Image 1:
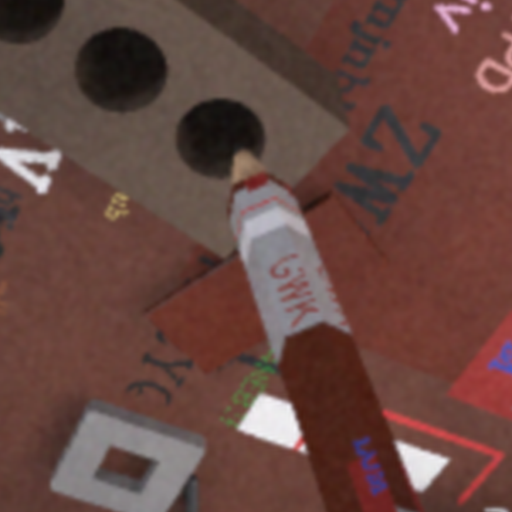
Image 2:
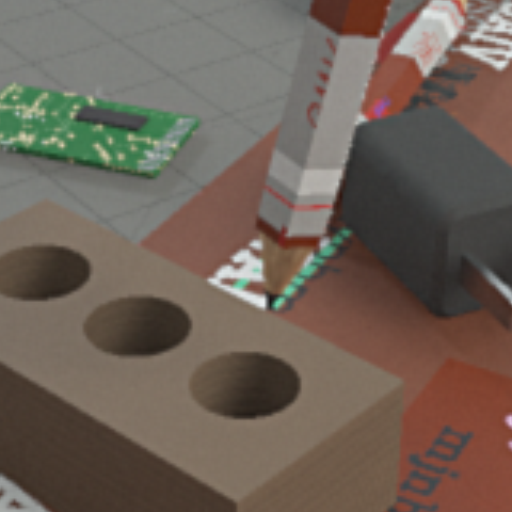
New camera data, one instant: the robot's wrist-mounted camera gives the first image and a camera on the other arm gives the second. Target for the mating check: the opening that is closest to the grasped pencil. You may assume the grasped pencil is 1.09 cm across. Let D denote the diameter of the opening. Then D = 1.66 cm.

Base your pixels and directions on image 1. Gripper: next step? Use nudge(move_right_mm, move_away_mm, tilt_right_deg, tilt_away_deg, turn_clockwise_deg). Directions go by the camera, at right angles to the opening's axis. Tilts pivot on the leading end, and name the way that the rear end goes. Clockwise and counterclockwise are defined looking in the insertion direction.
nudge(-3.2, 4.4, -12, -7, 0)
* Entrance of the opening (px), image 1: [220, 139]
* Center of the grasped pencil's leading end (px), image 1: [238, 146]
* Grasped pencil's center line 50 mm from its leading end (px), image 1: [314, 350]
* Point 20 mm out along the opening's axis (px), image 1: [219, 193]
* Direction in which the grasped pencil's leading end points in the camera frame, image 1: [-0.24, -0.69, 0.68]
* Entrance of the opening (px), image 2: [245, 384]
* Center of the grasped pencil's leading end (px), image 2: [269, 305]
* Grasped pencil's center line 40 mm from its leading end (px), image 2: [330, 80]
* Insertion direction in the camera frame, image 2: [-0.04, 0.81, 0.58]
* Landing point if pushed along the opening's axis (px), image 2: [268, 367]
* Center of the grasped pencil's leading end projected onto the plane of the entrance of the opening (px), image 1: [238, 118]
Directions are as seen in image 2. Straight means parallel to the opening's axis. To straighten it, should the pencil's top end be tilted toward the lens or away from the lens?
Away from the lens, 7 degrees.
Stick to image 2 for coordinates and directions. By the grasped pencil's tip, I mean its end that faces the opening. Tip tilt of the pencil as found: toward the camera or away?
As found, the tip is tilted 7° away from the camera.
